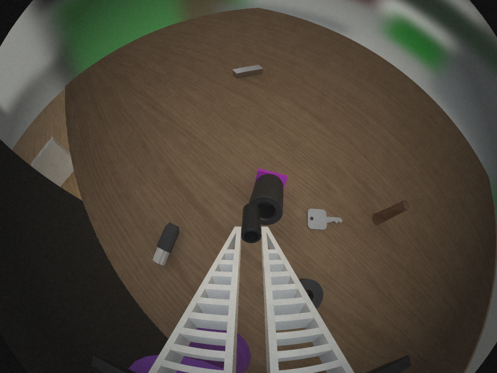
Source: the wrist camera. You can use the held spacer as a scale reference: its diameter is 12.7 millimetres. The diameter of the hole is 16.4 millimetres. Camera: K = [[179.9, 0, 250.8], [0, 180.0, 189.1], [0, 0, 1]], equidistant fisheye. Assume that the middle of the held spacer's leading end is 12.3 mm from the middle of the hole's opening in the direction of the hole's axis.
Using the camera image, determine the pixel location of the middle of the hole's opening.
(264, 211)
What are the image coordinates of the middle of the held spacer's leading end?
(251, 210)
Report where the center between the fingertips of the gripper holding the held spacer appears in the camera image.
(251, 230)
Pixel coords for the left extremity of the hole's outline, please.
(255, 209)
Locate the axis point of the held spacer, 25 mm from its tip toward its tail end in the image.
(251, 233)
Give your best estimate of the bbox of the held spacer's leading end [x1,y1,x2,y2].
[242, 203, 259, 216]
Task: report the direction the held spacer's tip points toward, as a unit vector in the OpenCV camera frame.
[0.00, -0.50, 0.87]
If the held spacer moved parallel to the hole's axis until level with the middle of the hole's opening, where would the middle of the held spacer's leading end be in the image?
(253, 201)
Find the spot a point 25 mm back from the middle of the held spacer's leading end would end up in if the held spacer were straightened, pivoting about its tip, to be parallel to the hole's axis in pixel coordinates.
(244, 233)
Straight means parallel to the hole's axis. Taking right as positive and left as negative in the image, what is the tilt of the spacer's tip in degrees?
-9°
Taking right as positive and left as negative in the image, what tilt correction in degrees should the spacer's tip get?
9°
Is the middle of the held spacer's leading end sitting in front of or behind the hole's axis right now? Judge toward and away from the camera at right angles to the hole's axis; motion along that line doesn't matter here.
In front
